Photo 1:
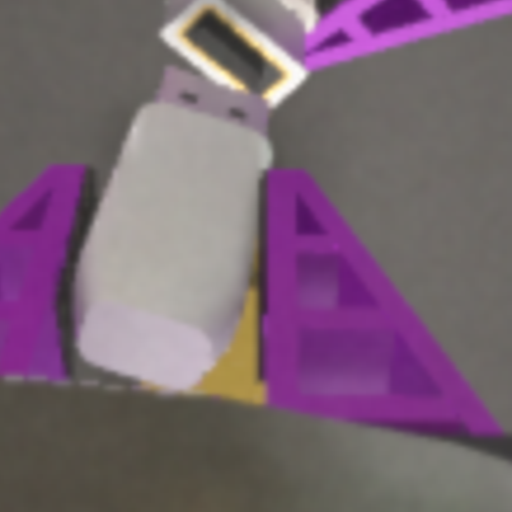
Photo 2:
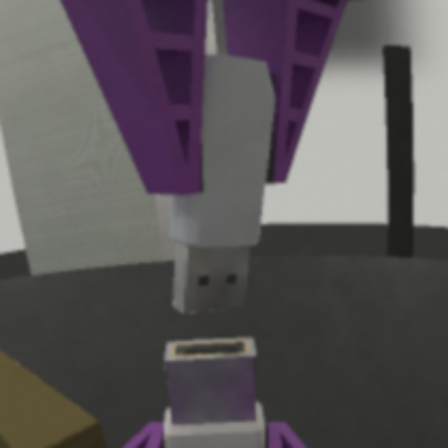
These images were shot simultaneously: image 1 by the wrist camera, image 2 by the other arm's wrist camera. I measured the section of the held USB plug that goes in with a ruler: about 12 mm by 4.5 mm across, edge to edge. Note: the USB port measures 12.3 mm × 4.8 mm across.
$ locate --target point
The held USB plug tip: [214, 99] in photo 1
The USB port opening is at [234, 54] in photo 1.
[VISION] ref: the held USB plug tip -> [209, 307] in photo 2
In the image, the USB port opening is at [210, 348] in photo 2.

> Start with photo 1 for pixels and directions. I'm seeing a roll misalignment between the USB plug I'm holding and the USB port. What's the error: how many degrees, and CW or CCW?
27° CCW
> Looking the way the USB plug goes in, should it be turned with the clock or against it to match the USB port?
With it
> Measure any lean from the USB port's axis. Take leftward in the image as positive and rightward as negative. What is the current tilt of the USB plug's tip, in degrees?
-5°
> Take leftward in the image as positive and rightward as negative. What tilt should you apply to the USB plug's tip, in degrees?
5°
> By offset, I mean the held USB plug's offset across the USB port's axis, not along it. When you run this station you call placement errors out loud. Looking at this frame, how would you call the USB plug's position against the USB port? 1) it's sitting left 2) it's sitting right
1
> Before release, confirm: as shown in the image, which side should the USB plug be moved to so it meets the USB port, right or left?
Right
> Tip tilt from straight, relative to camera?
4° away from the camera.
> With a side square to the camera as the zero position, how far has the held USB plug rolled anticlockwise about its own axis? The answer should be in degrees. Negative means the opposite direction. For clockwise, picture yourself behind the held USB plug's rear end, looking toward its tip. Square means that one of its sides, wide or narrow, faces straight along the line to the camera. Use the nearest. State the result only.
-2
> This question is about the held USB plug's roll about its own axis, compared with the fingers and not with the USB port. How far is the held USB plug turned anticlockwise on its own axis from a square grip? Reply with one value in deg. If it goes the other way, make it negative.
-17
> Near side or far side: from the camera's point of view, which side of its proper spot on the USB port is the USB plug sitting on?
Far side
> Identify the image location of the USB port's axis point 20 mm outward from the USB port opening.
[228, 151]
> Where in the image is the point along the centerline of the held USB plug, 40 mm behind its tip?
[149, 325]
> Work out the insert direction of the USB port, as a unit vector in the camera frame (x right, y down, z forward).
[0.02, -0.65, 0.76]
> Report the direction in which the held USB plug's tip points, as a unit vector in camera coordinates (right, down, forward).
[0.10, -0.59, 0.80]
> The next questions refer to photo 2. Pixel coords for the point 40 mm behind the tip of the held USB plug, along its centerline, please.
[229, 75]
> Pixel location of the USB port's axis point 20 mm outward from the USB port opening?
[205, 236]
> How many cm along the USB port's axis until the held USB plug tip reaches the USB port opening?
0.7 cm
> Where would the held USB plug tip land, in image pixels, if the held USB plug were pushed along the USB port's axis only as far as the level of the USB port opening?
[210, 342]
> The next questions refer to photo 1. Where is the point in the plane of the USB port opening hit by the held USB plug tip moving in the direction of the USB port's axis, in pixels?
[217, 69]
